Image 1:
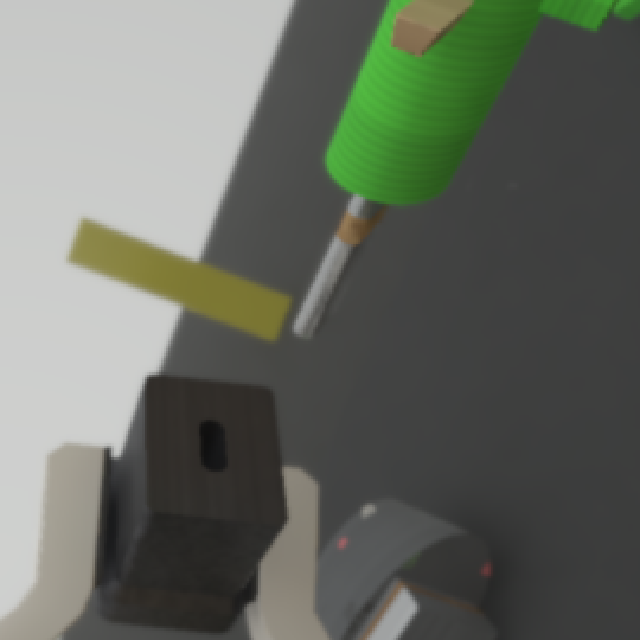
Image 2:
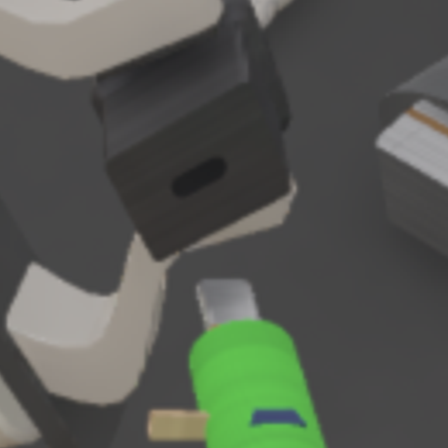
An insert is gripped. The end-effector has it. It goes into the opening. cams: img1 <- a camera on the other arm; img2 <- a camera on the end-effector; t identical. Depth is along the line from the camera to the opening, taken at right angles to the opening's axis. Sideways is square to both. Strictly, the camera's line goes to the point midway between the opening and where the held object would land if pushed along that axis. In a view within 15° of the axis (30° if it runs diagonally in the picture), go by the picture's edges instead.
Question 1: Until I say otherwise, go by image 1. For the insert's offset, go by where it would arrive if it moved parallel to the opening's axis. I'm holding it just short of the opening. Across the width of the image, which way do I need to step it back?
To the left.

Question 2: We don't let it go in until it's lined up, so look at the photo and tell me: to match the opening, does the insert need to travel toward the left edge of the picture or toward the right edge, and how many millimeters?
Toward the left edge, 3 mm

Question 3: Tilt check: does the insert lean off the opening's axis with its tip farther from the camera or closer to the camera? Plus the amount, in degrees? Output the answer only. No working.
Closer, 4°

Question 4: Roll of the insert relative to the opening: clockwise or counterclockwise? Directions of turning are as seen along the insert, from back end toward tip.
Clockwise

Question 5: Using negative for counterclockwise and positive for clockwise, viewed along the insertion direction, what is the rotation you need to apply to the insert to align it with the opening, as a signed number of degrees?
-33°

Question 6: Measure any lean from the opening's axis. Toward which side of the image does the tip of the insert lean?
Right
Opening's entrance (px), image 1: (213, 445)
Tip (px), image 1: (314, 320)
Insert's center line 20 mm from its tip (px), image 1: (425, 89)
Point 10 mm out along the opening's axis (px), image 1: (243, 380)
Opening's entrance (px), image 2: (198, 177)
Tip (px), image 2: (223, 287)
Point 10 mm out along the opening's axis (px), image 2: (203, 222)
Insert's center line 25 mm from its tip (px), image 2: (256, 415)
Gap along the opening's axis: 18 mm
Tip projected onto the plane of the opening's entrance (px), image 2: (213, 203)
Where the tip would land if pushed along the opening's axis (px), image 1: (247, 447)

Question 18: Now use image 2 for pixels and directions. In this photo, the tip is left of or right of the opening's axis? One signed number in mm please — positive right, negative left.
1

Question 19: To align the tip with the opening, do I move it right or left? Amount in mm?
Left, 1 mm

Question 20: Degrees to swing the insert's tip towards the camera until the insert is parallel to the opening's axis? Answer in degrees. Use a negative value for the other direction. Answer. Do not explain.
1
